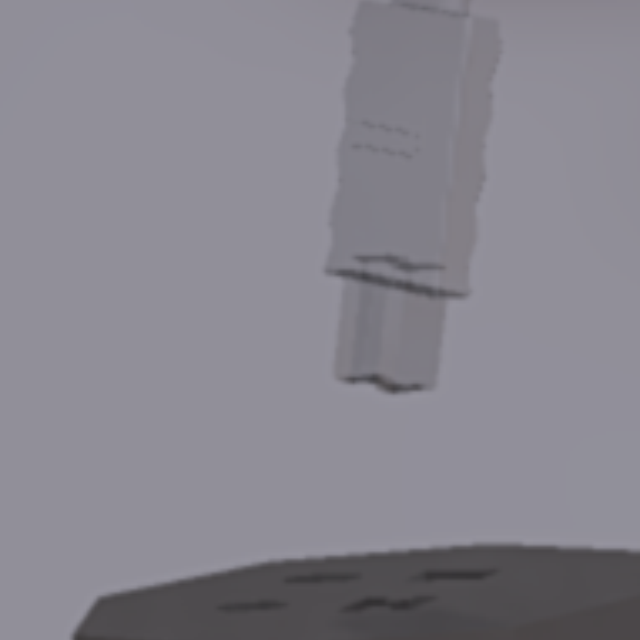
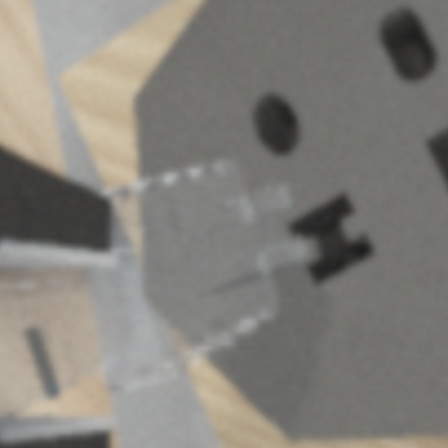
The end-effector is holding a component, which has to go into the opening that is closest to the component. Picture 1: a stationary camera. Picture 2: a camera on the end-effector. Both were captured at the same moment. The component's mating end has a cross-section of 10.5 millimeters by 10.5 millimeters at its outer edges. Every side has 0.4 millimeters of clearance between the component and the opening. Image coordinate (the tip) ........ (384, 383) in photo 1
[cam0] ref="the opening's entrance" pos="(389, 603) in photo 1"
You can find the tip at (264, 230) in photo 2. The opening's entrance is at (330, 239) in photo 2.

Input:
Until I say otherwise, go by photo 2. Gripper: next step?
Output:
Tilt the component's rear end 11° up in the image and 7° away from the camera, pivoting on its tip. Roll it 13° counterclockwise, as seen from its rear end. Shift the component 0.7 mm up in the image and 1.7 mm away from the camera. Then push it straight in.
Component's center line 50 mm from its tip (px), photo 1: (427, 25)
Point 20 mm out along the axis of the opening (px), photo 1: (377, 462)
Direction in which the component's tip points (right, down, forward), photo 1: [-0.14, 0.97, 0.20]
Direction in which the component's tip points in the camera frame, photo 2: [0.32, -0.21, 0.93]
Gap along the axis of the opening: 30.9 mm
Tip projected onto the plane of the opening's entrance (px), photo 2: (339, 245)
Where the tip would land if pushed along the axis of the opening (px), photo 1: (401, 602)
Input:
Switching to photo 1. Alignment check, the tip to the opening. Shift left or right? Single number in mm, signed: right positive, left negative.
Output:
-1.8
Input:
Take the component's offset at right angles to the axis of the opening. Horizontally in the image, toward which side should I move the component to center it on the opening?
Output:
The left.
